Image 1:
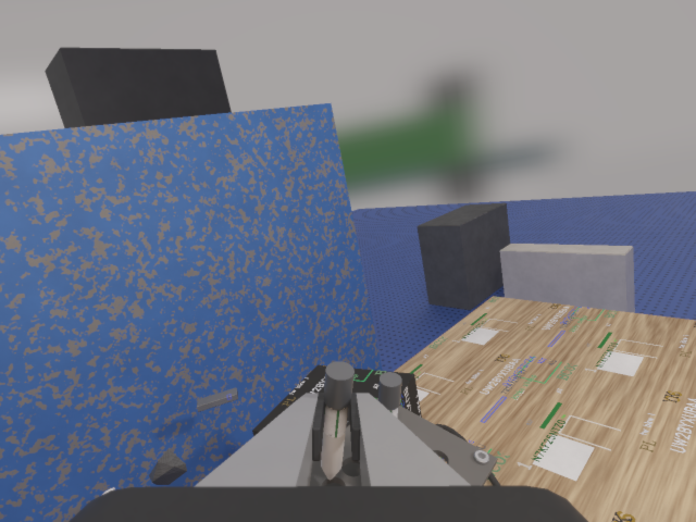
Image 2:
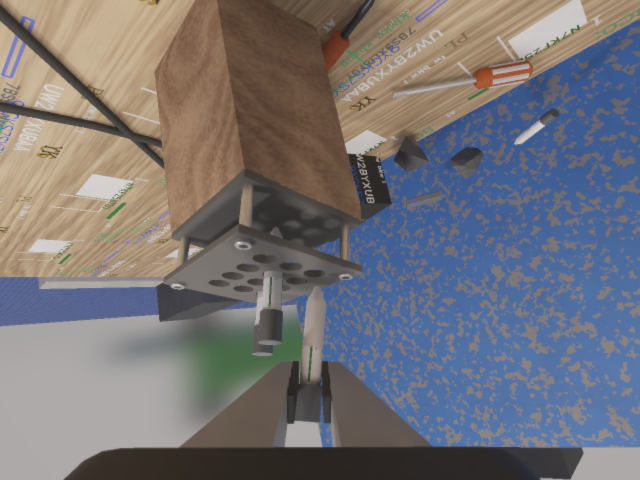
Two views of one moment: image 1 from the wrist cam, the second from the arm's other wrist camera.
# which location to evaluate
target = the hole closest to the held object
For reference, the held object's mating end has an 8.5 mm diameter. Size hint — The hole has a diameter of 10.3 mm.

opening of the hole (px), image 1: (333, 487)
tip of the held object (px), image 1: (330, 477)
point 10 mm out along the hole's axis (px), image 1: (333, 470)
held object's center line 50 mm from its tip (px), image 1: (339, 381)
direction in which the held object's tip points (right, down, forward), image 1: [-0.08, 0.90, 0.42]
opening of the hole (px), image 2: (314, 273)
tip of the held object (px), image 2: (317, 286)
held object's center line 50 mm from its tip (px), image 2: (308, 407)
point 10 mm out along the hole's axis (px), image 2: (314, 294)
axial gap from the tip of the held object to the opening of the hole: 6.5 mm
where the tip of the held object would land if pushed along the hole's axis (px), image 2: (317, 273)
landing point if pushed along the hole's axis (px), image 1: (330, 488)
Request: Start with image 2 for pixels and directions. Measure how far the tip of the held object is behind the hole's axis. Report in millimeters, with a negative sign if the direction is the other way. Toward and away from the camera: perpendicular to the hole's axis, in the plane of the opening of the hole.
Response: -0.5
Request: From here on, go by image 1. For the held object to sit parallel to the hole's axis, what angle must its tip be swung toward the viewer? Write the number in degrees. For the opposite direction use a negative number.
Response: 1
